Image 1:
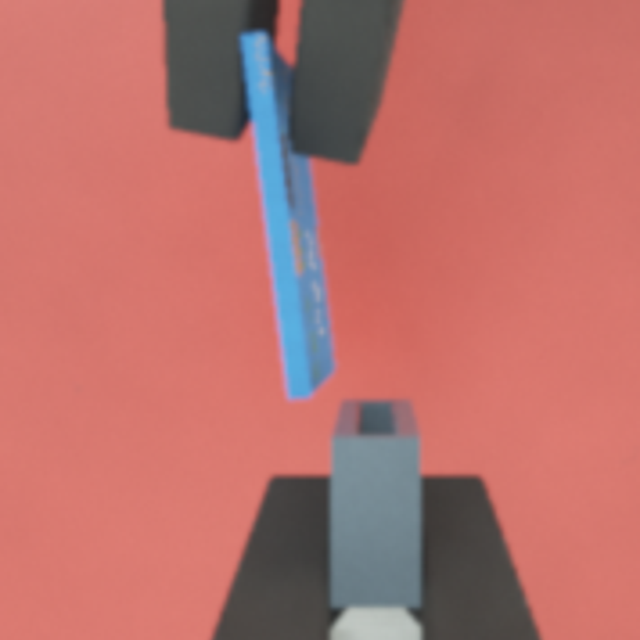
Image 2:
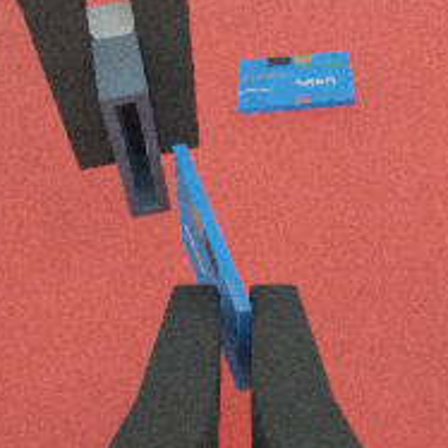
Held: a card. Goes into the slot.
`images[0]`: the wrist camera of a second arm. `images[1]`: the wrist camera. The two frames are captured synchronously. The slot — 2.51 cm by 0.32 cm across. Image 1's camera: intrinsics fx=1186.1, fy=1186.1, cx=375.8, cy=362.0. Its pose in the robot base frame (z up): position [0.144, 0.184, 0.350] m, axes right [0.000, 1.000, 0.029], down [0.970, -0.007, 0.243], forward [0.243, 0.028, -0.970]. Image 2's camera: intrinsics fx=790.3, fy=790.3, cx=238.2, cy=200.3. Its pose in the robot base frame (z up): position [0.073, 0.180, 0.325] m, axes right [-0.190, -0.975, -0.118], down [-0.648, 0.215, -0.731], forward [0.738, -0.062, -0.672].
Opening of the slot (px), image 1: [376, 415]
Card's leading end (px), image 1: [314, 385]
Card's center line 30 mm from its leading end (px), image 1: [276, 77]
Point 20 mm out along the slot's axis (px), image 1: [376, 196]
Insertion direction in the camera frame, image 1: [0.00, 1.00, 0.07]
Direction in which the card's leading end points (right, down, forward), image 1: [0.12, 0.99, 0.08]
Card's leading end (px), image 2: [182, 193]
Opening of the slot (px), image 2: [138, 160]
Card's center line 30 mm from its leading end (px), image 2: [239, 342]
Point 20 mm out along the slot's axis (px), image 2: [155, 260]
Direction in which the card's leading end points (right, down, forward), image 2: [-0.32, -0.73, 0.60]
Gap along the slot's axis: 2.0 mm
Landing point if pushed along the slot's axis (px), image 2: [181, 184]
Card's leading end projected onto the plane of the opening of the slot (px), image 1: [314, 406]

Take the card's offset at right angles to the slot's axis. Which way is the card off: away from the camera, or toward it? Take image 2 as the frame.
away

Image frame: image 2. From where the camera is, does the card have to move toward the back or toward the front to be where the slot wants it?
front

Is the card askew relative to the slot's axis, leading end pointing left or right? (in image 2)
Left

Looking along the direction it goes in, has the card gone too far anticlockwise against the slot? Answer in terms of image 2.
No

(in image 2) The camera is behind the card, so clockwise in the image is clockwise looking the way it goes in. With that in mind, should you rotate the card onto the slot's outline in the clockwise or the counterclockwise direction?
Rotate it in the counterclockwise direction.

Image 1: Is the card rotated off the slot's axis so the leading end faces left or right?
Right

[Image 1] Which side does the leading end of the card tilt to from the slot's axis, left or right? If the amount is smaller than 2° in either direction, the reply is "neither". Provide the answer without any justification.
Right
